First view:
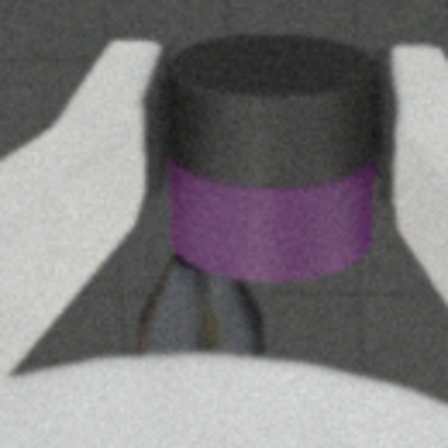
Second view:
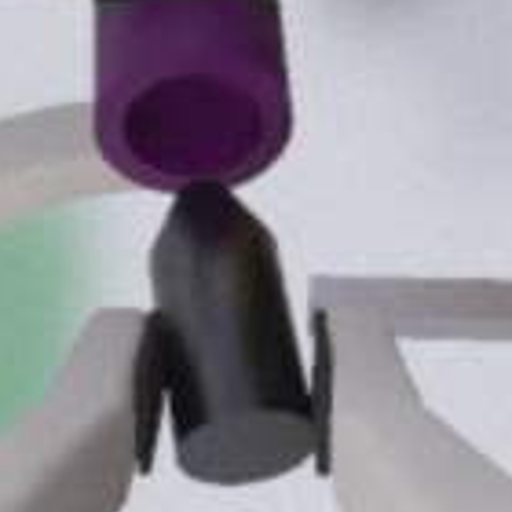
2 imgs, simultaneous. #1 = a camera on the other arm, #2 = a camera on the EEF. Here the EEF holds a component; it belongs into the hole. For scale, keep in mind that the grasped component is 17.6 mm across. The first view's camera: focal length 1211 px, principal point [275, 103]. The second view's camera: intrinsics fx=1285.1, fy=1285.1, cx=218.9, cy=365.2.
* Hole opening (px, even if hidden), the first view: [271, 234]
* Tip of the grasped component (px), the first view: [201, 256]
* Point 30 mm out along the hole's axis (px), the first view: [269, 424]
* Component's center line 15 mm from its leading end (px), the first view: [201, 346]
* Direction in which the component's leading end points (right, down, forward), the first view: [0.03, -0.91, -0.42]
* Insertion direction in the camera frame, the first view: [0.01, -0.94, -0.34]
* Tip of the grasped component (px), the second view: [202, 196]
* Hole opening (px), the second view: [193, 127]
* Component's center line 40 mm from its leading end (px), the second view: [246, 445]
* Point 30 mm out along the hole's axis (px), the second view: [202, 306]
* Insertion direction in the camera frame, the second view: [-0.05, -0.82, 0.57]
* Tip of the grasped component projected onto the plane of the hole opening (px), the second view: [200, 176]
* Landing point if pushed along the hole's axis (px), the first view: [201, 230]
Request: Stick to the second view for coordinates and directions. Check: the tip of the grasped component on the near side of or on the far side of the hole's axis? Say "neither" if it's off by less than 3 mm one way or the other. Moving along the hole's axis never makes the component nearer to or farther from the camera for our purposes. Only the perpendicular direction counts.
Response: Far side
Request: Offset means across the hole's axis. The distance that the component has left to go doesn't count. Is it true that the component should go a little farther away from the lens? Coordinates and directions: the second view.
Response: No
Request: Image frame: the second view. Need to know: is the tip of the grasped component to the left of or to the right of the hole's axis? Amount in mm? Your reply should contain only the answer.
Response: Right, 0.7 mm
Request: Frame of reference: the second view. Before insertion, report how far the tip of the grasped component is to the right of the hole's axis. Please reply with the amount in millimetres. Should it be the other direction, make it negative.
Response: 0.7
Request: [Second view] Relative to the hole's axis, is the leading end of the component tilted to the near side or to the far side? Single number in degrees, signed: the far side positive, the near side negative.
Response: -1
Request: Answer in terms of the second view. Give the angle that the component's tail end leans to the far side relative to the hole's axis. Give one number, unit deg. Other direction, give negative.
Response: 1
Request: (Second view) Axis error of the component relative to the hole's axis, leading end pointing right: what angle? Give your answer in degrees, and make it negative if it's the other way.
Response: -5
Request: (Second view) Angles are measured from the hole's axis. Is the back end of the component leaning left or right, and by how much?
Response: Right, 5°
